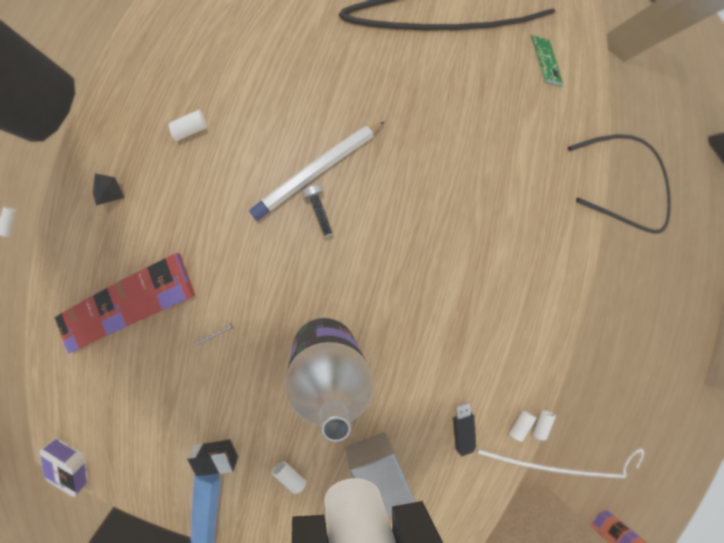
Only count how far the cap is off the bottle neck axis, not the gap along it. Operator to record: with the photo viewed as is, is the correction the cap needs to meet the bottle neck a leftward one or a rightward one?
Leftward
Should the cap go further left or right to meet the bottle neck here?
left
